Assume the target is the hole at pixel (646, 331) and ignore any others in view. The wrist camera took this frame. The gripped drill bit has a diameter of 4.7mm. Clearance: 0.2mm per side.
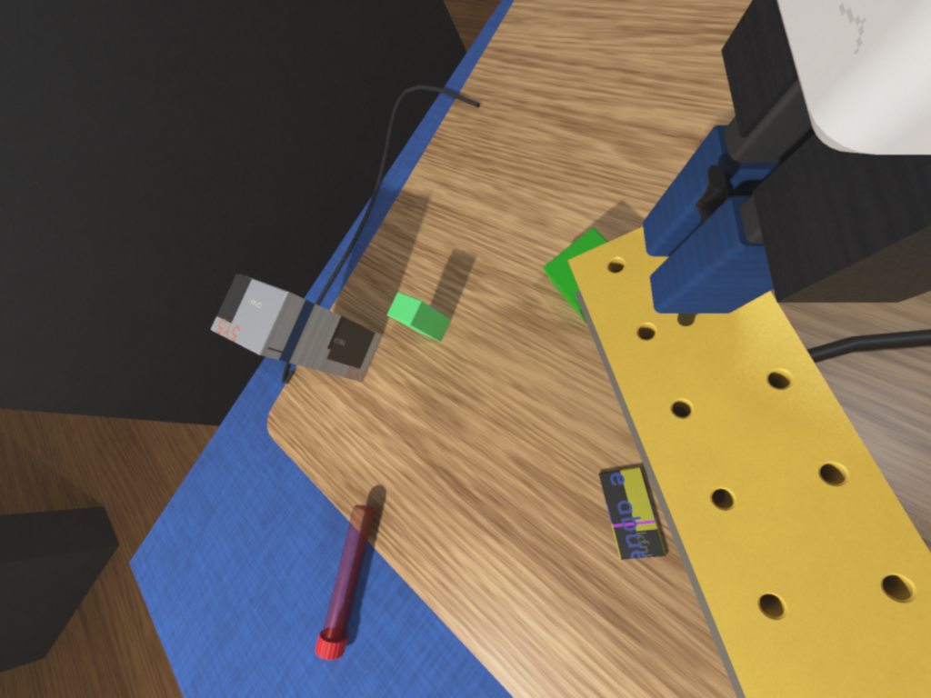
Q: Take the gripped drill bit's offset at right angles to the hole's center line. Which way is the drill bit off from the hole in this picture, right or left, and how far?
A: Right, 10.7 mm

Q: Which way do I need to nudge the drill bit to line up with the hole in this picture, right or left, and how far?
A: Left, 10.7 mm

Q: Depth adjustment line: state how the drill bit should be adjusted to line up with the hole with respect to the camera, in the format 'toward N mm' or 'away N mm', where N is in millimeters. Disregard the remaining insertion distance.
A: toward 3.4 mm

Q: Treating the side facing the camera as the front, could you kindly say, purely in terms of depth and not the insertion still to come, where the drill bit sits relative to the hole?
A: Behind it

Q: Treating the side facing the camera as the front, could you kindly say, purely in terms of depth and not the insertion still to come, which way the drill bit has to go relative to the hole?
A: Toward the front
